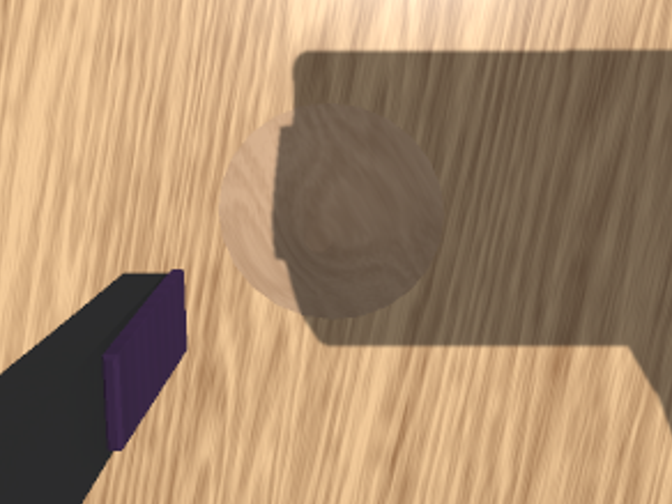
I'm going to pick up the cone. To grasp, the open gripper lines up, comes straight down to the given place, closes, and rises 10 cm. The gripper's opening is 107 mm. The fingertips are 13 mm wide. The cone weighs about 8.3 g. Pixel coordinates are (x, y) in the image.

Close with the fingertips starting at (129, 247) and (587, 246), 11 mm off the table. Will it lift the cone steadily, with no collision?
No.
